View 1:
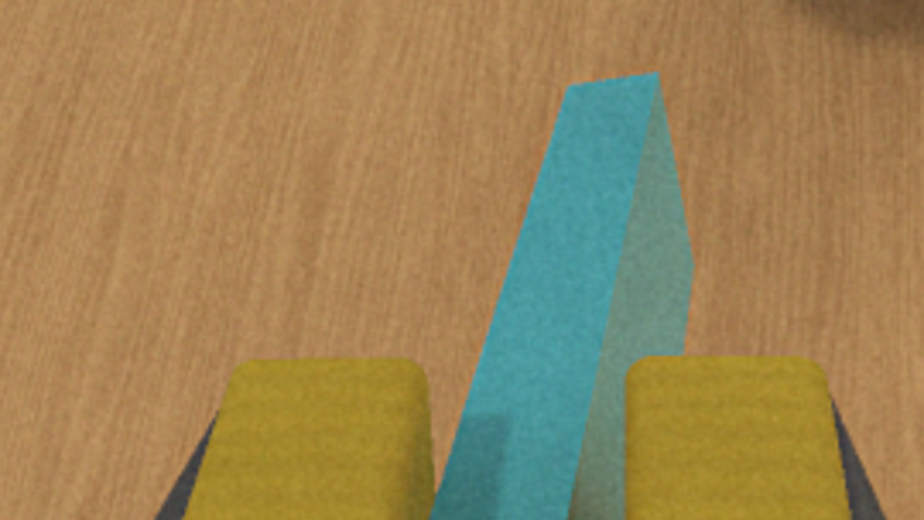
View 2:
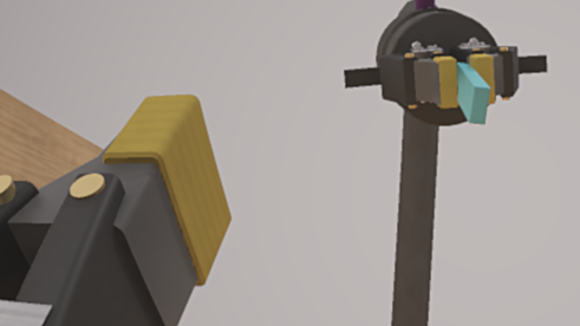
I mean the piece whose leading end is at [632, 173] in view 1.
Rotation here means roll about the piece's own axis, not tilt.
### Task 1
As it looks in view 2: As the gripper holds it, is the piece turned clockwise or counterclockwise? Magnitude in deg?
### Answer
10° clockwise
